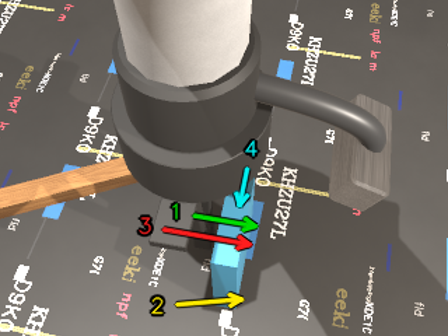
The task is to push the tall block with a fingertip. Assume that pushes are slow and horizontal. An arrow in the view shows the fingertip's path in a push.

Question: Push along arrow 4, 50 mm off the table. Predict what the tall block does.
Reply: It slides along with almost no turn.

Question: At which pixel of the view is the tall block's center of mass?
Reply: (233, 242)

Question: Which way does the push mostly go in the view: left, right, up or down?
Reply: down

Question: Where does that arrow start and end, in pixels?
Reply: From (247, 168) to (239, 205)
